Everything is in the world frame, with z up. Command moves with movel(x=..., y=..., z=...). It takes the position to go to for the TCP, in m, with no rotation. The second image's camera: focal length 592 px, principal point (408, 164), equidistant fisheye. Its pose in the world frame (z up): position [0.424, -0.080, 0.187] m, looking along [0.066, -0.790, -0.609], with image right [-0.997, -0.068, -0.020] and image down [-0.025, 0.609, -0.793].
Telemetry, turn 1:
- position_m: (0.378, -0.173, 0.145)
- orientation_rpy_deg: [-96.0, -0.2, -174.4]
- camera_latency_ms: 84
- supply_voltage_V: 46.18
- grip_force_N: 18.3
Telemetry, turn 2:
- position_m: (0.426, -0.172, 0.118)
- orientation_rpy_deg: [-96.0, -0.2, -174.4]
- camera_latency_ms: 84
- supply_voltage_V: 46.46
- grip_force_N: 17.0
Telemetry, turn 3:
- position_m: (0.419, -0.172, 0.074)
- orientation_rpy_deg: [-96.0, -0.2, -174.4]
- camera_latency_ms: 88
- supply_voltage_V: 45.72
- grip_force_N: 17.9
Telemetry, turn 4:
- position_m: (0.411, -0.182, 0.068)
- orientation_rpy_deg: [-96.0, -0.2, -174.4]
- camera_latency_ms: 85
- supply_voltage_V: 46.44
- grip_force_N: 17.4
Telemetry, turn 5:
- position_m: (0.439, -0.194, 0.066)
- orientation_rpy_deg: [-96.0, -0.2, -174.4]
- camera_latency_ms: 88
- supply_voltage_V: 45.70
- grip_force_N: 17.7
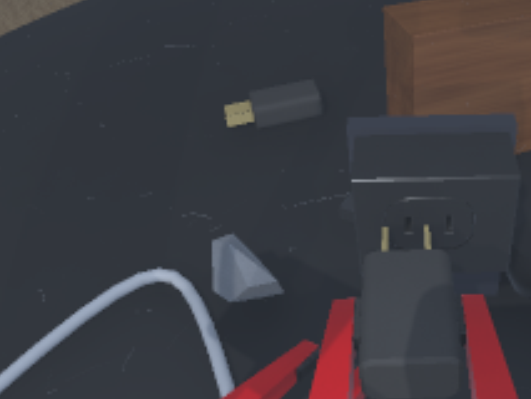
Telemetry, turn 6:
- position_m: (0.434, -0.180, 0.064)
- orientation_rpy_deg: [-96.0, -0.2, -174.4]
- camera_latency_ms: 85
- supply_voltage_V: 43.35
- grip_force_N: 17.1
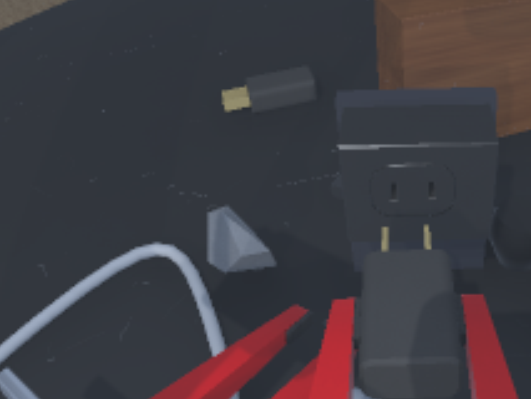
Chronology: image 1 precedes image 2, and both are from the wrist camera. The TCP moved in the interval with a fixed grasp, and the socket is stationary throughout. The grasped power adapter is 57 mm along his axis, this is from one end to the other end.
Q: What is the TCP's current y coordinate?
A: -0.180
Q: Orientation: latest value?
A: [-96.0, -0.2, -174.4]
